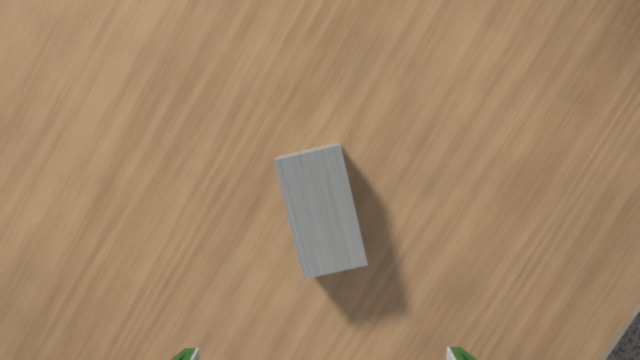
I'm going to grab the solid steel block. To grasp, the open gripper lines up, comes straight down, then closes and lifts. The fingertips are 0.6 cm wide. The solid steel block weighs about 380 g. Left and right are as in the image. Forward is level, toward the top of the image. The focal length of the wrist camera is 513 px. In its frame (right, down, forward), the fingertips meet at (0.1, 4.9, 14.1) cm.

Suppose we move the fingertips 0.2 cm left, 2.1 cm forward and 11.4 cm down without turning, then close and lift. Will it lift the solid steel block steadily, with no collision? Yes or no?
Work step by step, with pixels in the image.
Open fingertips: (249, 209) and (388, 209)
Their height above the table: 1.7 cm
Way in: clear.
The fingers overlap it by 0.8 cm from their tips.
Width at the pads: 3.3 cm
Once gripped, the pads press on it about 10° from head-on.
Weight: about 380 g
Center of mass: (321, 208), 0.1 cm horizontally from the middle of where it's gripped
The pads can hold that.
Answer: Yes
